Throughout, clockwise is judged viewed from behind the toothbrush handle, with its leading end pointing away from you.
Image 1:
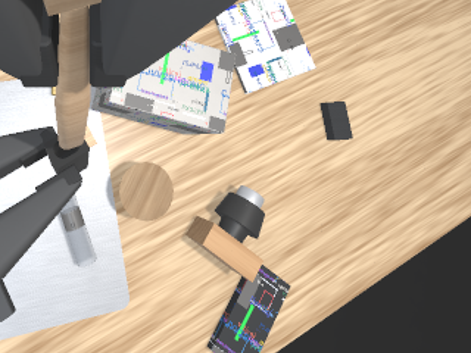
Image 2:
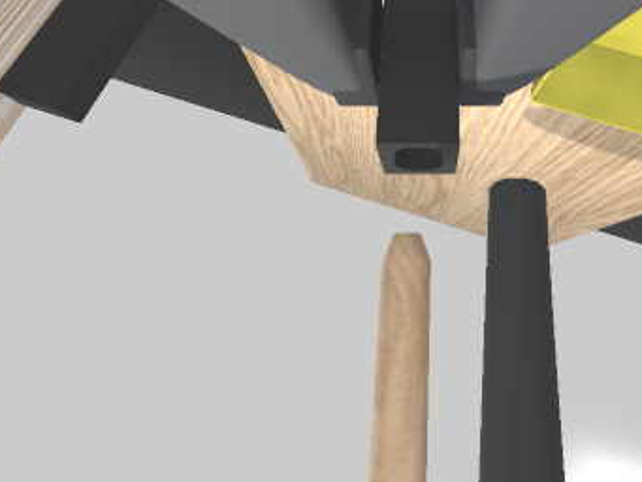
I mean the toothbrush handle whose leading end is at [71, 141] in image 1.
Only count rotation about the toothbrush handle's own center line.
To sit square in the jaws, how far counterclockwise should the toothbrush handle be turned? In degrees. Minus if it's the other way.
-18
